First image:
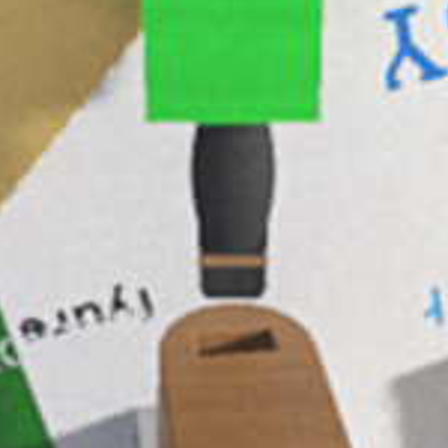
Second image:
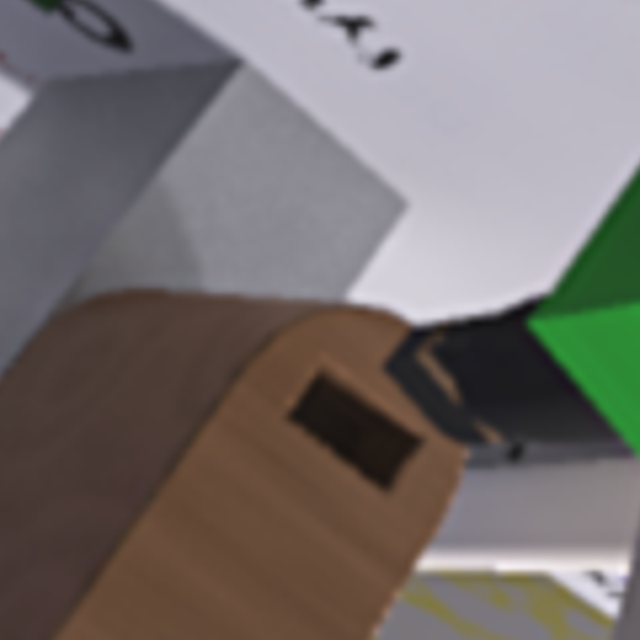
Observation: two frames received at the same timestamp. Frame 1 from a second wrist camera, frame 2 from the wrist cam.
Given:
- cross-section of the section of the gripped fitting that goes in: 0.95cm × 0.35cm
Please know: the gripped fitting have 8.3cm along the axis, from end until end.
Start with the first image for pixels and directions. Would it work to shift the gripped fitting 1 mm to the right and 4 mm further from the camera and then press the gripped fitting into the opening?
No. That move goes the wrong way. Swing the gripped fitting's rear end 2 deg to the right and 10 deg nearer to the camera, pivoting on its tip. Turn it 9 deg anticlockwise, as seen from its rear end. Shift the gripped fitting 1 mm to the right and 4 mm nearer to the camera. Then slide it straight in.
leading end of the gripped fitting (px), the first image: (232, 295)
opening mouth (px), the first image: (234, 340)
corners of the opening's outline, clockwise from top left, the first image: (193, 332), (269, 327), (276, 349), (197, 354)
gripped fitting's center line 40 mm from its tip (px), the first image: (232, 17)
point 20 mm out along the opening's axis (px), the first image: (240, 220)
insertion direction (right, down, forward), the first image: [-0.04, 0.88, 0.47]
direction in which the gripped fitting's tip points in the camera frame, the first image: [0.00, 0.95, 0.31]
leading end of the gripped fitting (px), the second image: (421, 388)
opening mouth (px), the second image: (357, 426)
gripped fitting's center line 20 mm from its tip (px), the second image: (599, 363)
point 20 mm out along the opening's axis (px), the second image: (506, 449)
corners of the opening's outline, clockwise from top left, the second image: (325, 360), (422, 437), (388, 492), (288, 415)
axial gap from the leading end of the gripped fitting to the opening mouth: 5 mm
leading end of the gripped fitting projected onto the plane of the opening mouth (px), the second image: (388, 384)
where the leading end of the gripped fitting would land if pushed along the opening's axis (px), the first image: (231, 322)

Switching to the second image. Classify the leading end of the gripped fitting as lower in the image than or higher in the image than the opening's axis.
higher

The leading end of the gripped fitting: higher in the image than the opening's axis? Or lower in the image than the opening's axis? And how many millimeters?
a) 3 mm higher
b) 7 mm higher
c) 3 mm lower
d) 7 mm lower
a
